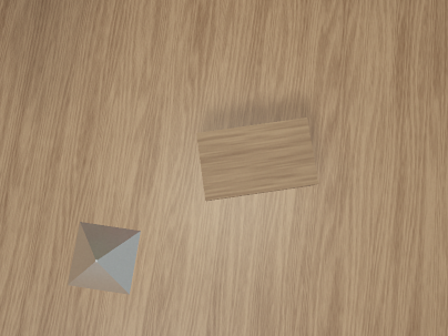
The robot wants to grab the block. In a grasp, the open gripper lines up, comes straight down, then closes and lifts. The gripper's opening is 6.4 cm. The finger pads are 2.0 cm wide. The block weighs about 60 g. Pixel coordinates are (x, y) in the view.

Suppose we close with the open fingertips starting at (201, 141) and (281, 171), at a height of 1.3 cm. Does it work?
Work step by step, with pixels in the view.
Way in: a finger hits the block at (197, 145).
Answer: No.
